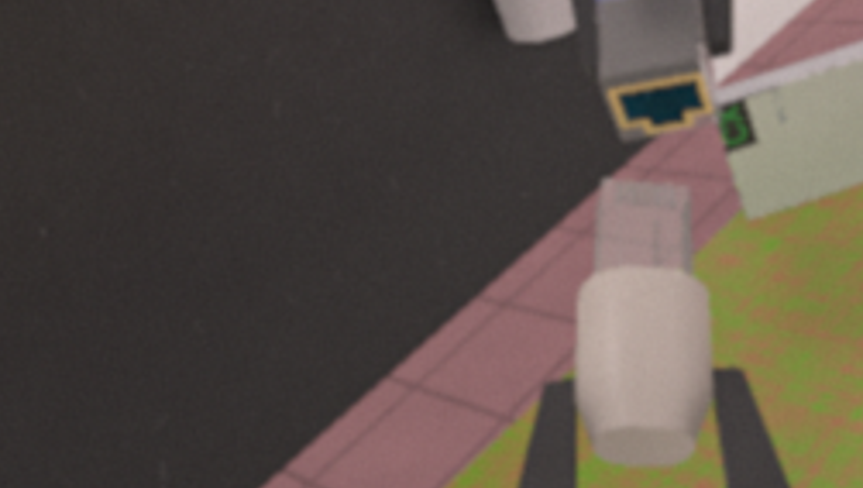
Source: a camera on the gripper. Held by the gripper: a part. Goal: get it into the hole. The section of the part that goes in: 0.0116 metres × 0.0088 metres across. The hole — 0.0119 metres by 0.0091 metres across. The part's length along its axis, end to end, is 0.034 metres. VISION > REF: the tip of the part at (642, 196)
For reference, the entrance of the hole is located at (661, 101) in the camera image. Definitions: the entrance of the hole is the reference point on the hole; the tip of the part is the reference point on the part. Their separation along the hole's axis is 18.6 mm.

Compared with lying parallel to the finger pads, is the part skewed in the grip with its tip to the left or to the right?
right
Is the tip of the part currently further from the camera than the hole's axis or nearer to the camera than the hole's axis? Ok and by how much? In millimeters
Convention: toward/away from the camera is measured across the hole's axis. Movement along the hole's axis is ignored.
nearer, 2.6 mm
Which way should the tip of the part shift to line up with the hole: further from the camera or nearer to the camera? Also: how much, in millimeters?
further, 2.6 mm
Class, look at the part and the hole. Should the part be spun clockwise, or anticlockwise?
anticlockwise
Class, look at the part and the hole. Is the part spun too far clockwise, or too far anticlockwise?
clockwise
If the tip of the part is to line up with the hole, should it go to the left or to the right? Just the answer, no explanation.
right
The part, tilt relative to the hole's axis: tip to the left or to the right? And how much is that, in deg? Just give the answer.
right, 3°
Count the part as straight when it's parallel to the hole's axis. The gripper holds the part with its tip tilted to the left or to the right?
The tip is tilted to the right.
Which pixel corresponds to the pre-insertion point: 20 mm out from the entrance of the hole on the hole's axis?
(670, 214)
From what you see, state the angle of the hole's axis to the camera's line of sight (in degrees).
49°
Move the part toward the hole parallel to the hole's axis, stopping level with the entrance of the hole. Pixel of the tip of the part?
(636, 90)
